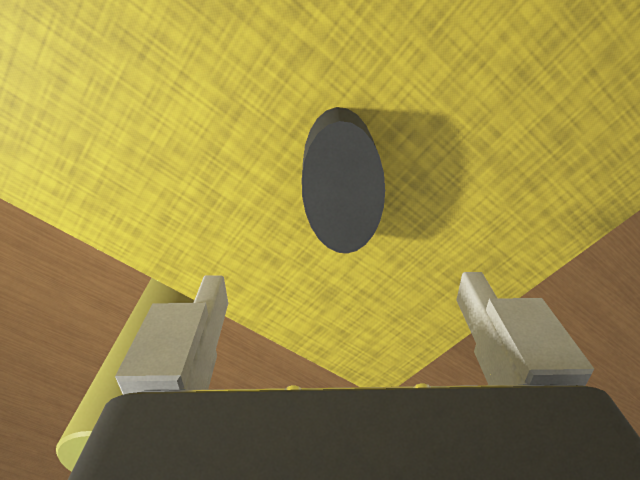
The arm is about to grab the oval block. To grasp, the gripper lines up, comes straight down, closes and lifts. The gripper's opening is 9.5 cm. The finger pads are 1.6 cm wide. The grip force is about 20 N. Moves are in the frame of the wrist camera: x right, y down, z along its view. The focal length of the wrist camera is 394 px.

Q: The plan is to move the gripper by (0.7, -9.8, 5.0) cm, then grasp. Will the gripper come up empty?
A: Yes.

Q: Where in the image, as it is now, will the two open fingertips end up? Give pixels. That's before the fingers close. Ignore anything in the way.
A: (262, 95) and (440, 93)

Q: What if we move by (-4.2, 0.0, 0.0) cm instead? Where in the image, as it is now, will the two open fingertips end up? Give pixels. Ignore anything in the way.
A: (123, 289) and (355, 286)

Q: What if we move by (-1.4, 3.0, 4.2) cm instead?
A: (218, 337) and (402, 334)
